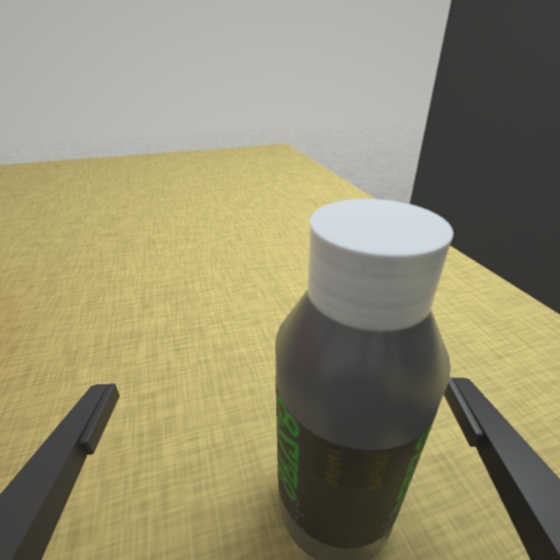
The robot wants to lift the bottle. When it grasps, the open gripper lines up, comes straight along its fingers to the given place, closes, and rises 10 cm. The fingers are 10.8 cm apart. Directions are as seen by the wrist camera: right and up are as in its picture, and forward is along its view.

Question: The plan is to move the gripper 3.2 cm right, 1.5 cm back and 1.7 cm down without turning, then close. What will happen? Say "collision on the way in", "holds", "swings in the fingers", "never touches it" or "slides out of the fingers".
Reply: slides out of the fingers

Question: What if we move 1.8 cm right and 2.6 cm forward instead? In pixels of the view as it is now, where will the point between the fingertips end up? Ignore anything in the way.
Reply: (326, 366)

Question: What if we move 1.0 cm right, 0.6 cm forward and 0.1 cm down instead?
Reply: (309, 383)
